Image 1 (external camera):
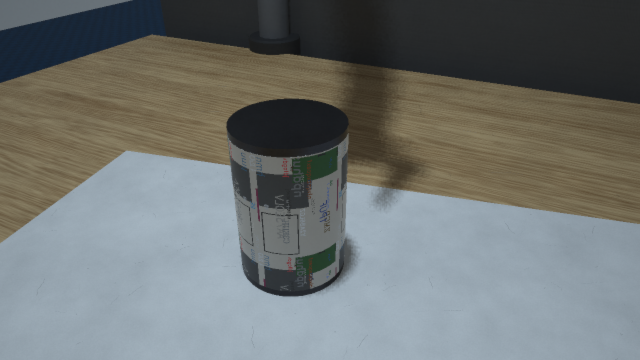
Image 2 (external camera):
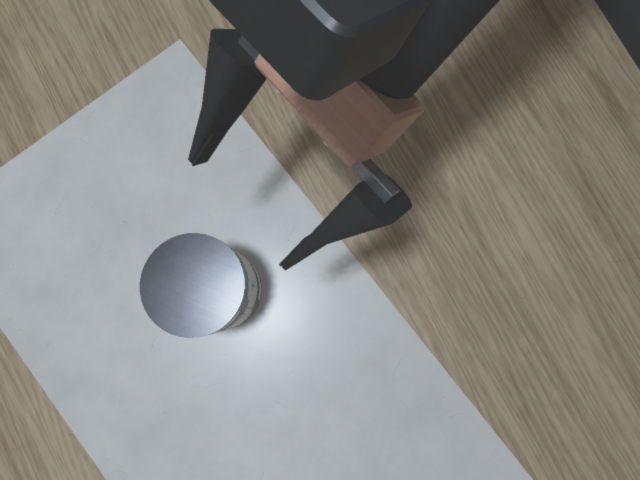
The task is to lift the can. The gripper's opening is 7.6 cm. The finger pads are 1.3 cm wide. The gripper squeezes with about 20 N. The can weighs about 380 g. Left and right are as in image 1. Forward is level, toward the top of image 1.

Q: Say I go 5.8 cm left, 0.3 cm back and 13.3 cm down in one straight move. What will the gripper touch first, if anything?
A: Nothing
